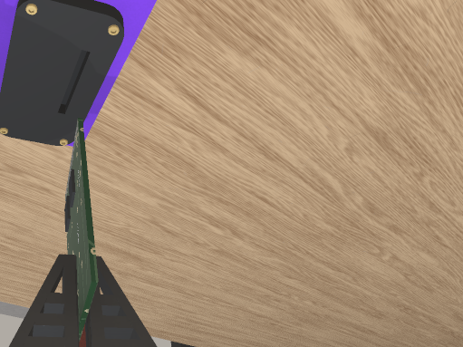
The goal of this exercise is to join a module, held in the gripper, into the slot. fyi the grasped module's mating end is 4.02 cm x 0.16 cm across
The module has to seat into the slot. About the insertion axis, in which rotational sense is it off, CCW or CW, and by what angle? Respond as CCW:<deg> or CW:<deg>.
CCW:8.5

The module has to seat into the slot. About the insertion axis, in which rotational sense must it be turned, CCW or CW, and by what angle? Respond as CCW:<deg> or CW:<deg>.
CW:8.5

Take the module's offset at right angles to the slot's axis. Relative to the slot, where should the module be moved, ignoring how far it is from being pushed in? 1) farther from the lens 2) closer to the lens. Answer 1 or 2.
1

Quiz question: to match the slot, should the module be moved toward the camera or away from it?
Away from it

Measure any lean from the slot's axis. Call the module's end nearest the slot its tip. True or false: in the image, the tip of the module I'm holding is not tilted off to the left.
False

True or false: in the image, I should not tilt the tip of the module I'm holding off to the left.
True

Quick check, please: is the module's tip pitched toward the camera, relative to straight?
No

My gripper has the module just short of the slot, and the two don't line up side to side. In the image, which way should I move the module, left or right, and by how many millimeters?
Left, 2 mm

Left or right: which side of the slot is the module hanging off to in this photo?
right
